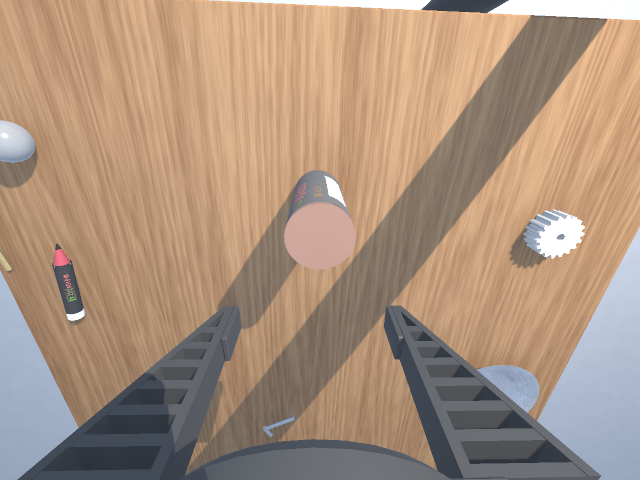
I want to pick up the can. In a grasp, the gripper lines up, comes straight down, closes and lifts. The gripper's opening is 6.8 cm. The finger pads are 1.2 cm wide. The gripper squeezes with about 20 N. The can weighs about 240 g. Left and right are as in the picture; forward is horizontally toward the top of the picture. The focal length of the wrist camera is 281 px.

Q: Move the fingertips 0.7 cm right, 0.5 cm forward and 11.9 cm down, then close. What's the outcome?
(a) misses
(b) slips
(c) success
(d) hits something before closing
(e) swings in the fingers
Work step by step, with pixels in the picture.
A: Open fingertips: (280, 219) and (360, 219)
Their height above the table: 9.9 cm
Way in: clear.
The fingers overlap it by 3.5 cm from their tips.
Width at the pads: 5.2 cm
Once gripped, the pads press on it head-on.
Weight: about 240 g
Center of mass: (318, 210), 0.2 cm horizontally from the middle of where it's gripped
The pads can hold that.
Answer: c

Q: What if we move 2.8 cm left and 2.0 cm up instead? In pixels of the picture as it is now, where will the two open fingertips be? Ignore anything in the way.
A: (157, 350) and (326, 349)

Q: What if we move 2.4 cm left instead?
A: (188, 317) and (333, 316)
